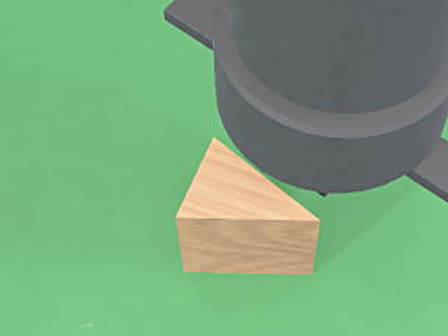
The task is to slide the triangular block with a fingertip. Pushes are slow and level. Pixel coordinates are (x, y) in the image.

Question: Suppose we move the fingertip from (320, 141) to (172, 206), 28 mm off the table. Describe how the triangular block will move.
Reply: It slides, and turns counterclockwise by about 40° (seen from above).
